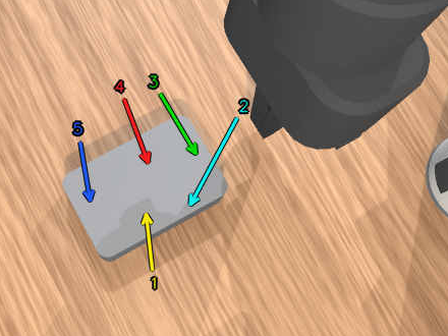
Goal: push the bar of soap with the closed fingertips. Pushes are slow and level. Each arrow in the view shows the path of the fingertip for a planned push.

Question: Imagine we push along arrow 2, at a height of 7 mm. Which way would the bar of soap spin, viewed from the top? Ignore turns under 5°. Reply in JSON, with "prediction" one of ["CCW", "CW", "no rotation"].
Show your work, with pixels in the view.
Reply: The push goes from [236, 118] to [190, 204].
In the view, it goes mostly down.
The center of mass is at [144, 188].
The push's line passes right of the center of mass.
Pushing down, right of the center of mass, turns it clockwise.
Answer: {"prediction": "CW"}
